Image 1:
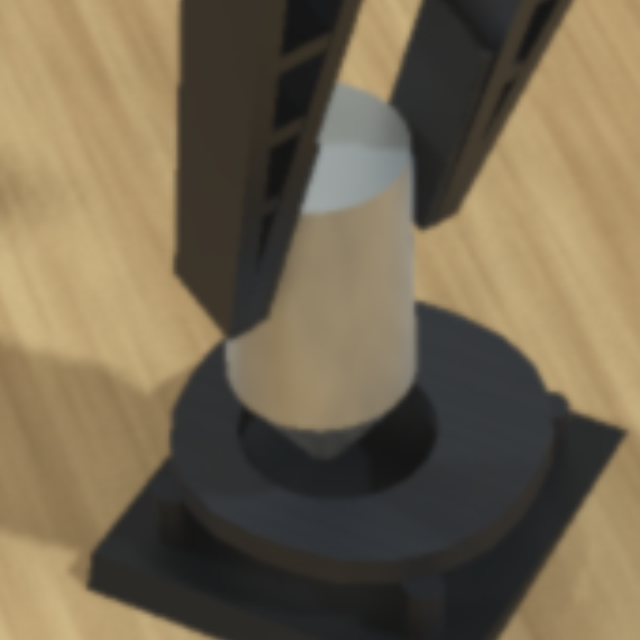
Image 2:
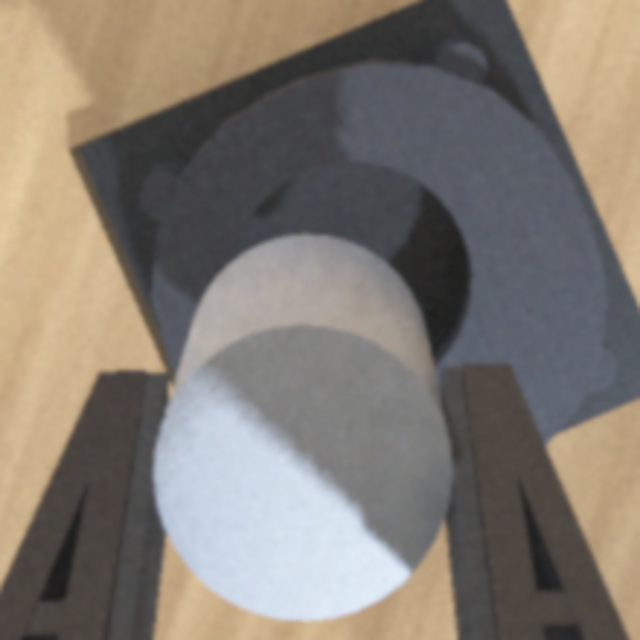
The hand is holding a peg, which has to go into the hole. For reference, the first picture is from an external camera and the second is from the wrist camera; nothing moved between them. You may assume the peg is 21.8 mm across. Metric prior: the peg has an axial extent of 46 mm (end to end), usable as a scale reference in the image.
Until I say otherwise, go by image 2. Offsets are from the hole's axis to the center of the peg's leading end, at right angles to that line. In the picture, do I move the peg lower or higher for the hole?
Move it higher in the picture.
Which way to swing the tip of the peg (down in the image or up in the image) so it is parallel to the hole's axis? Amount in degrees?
0.0°
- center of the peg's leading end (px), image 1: (325, 444)
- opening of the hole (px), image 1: (338, 427)
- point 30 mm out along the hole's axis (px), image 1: (329, 238)
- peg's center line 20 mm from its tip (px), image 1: (319, 319)
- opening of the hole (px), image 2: (352, 280)
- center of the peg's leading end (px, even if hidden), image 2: (309, 317)
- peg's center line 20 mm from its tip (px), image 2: (307, 374)
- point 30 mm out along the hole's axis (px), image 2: (357, 362)
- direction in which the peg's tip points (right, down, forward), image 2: [-0.01, -0.02, 1.00]
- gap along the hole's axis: 0.22 cm
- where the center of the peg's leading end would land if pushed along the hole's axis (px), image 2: (310, 312)
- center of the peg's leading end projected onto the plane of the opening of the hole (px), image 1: (326, 457)
